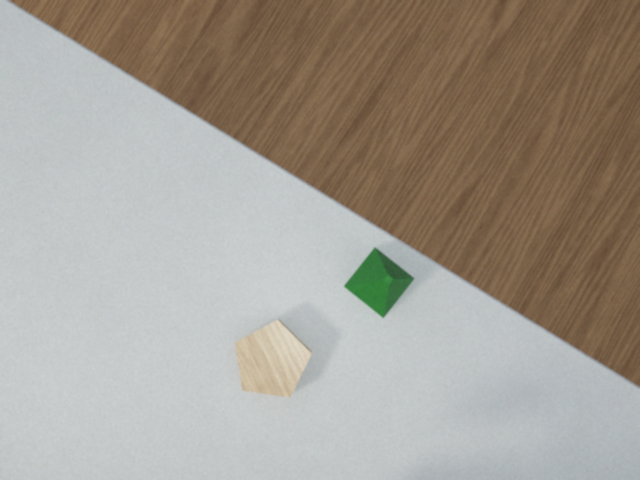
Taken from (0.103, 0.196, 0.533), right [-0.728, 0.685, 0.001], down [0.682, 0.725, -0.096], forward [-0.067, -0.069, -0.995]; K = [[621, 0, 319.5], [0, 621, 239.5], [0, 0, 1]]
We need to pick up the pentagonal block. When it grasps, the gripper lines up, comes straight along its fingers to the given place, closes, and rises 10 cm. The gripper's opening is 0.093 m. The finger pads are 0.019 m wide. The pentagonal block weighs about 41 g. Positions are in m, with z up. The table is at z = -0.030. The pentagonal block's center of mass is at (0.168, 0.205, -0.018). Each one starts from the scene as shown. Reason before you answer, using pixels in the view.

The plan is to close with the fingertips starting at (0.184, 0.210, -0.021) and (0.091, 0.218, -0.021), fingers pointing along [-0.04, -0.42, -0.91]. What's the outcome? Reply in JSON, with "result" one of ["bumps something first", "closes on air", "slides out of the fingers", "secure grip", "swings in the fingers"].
Open fingertips: (262, 374) and (345, 308)
Their height above the table: 0.009 m
Way in: a finger hits the pentagonal block at (272, 393).
Answer: {"result": "bumps something first"}

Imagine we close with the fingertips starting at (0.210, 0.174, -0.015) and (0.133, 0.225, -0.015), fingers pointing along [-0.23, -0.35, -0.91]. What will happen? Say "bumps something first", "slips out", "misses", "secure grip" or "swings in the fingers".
Open fingertips: (212, 366) and (317, 348)
Their height above the table: 0.015 m
Way in: clear.
The fingers overlap it by 0.014 m from their tips.
Width at the pads: 0.063 m
Once gripped, the pads press on it head-on.
Weight: about 41 g
Center of mass: (272, 359)
The pads can hold that.
Answer: secure grip
